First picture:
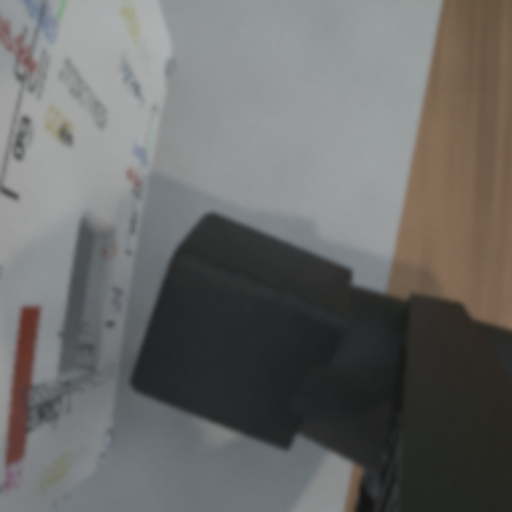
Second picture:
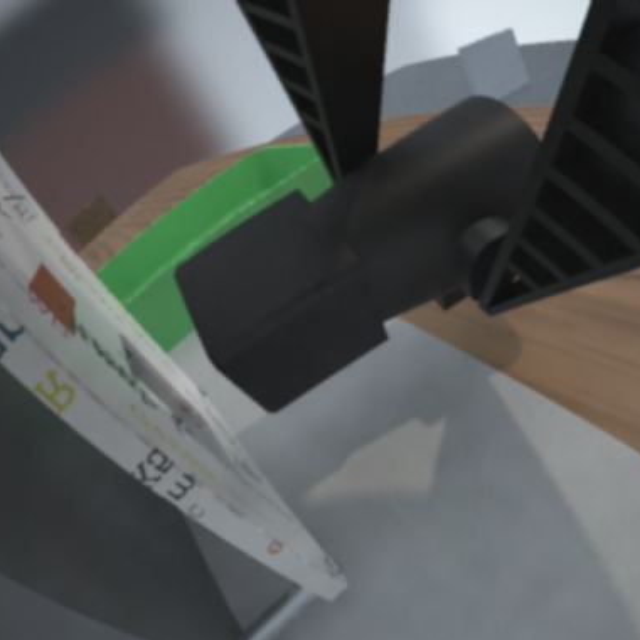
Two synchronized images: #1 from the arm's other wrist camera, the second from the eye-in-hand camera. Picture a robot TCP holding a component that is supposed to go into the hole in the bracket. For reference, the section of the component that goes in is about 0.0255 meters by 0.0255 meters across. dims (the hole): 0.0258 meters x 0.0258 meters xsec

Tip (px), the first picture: [167, 294]
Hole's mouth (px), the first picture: [88, 302]
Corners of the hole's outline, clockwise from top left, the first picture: [82, 214], [116, 233], [95, 373], [57, 386]
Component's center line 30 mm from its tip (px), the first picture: [335, 362]
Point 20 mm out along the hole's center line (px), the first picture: [205, 319]
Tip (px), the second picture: [221, 345]
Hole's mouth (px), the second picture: [175, 401]
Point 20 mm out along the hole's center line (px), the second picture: [255, 327]
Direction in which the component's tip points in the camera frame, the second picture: [-0.83, 0.55, -0.06]
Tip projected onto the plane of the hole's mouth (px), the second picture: [170, 393]
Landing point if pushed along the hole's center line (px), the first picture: [90, 283]

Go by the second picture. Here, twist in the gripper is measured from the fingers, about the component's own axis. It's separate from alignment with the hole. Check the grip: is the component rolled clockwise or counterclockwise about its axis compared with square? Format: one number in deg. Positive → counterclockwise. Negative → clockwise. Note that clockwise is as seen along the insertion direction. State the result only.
-14

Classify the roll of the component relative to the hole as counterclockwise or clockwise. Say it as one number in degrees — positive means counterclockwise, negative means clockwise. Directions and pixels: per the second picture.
24

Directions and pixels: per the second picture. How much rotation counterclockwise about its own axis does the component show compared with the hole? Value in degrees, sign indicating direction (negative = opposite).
24

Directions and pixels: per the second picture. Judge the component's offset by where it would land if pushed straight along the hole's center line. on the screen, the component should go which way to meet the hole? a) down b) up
a

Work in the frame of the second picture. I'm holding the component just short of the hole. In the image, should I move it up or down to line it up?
down

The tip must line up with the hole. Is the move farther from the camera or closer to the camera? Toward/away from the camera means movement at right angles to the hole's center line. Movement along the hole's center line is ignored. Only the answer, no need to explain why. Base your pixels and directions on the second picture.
Closer

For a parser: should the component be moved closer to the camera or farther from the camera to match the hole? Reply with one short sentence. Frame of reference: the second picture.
It should be moved closer to the camera.

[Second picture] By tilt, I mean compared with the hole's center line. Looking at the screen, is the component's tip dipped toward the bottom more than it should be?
No

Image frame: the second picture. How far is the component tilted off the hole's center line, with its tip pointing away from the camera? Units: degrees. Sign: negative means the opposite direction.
12

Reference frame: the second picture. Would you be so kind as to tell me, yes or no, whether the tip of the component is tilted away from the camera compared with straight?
Yes
